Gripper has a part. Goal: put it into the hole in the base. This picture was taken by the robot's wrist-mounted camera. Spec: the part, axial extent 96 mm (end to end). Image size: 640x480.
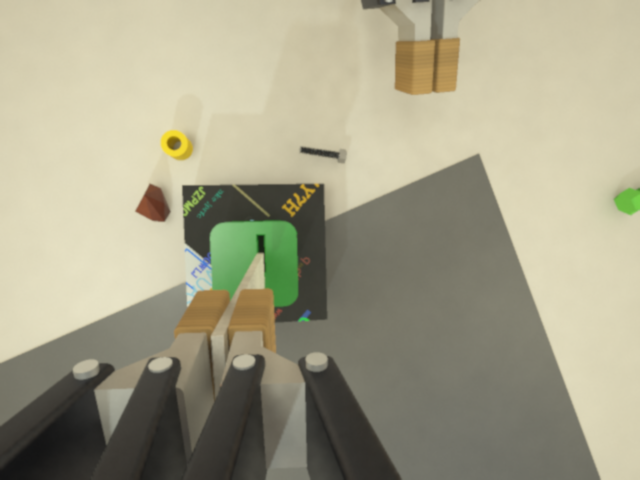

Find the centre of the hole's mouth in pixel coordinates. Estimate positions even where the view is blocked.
(261, 253)
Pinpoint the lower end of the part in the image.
(260, 272)
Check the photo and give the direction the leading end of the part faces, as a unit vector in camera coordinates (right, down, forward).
[-0.04, -0.17, 0.98]
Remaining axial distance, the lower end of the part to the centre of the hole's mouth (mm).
Can't tell exactly from nearly end-on: roughly 7 to 29 mm. A side view would settle it.
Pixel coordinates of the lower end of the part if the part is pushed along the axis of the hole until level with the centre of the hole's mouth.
(261, 268)
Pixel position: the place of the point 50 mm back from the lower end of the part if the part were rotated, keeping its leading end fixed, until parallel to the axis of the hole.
(259, 291)
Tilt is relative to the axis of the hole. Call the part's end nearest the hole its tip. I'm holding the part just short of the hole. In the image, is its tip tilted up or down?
Up
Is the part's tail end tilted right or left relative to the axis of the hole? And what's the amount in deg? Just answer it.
left, 6 deg
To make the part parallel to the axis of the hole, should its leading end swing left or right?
left
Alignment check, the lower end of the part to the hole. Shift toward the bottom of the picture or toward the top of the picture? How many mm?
up, 7.9 mm
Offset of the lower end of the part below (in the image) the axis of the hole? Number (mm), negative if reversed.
7.9
